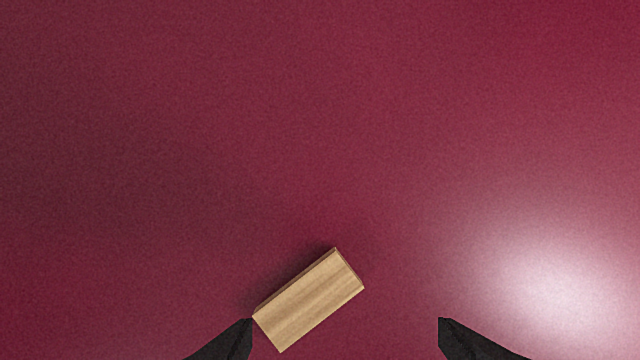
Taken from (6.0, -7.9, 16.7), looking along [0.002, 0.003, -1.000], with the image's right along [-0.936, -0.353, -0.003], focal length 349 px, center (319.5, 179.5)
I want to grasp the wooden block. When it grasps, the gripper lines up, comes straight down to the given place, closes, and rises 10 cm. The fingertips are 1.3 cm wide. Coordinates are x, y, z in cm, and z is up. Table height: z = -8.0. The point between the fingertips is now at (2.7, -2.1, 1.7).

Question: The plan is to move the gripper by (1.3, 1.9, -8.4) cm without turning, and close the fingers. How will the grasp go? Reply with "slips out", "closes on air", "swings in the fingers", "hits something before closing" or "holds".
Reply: holds

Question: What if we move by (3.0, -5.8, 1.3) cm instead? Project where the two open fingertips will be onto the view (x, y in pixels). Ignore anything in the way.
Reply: (227, 182) and (429, 181)

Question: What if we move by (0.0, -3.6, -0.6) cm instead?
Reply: (283, 250) and (461, 249)
